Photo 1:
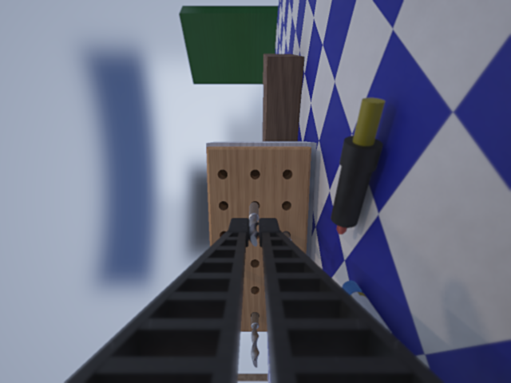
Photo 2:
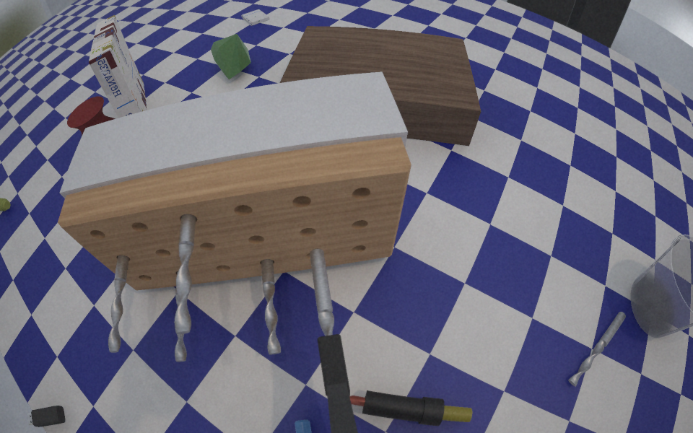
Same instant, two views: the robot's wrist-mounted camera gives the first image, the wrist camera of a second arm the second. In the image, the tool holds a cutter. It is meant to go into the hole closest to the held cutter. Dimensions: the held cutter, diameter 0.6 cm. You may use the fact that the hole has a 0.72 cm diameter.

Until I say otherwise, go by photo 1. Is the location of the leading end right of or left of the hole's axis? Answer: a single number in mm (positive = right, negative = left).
-1

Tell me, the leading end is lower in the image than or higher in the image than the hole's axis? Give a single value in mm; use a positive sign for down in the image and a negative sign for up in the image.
-3

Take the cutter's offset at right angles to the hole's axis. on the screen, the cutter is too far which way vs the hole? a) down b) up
b
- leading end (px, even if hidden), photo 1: (254, 206)
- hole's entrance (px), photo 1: (255, 205)
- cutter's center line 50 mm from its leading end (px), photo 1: (253, 231)
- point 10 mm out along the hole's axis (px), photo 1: (255, 209)
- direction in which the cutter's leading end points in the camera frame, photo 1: [0.00, -0.23, 0.97]
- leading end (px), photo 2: (316, 251)
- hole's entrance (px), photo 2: (307, 232)
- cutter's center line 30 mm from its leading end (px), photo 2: (326, 318)
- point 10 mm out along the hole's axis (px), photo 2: (310, 252)
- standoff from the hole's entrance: 10 mm
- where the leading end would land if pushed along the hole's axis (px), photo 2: (313, 230)
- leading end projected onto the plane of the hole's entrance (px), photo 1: (254, 202)

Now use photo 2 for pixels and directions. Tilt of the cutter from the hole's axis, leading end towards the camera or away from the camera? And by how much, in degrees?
0°
